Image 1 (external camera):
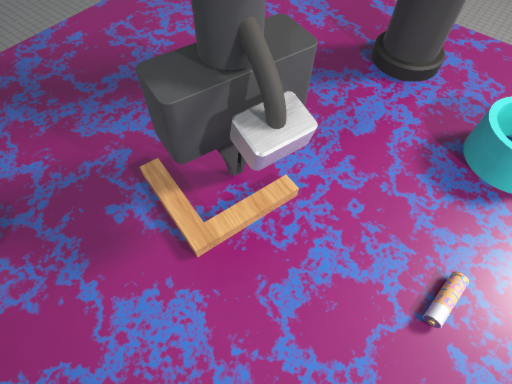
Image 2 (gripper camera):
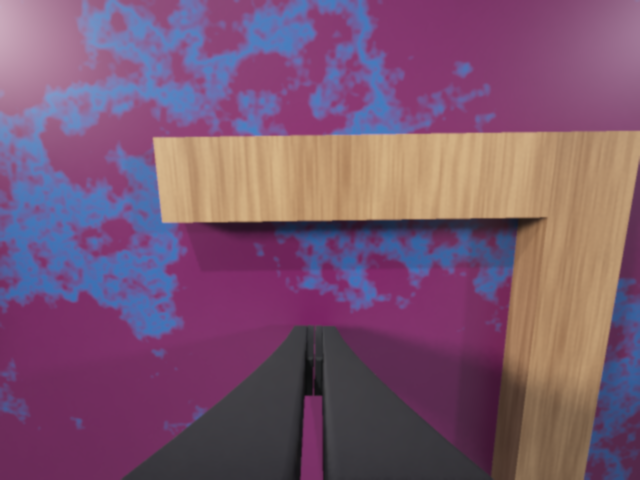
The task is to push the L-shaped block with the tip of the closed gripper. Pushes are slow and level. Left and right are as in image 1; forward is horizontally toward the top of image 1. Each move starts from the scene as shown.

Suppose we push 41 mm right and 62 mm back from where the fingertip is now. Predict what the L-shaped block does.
It slides, and turns clockwise by about 30° (seen from above).

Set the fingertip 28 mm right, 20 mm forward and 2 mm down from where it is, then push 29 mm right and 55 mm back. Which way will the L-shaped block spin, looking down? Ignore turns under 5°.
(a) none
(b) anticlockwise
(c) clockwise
c
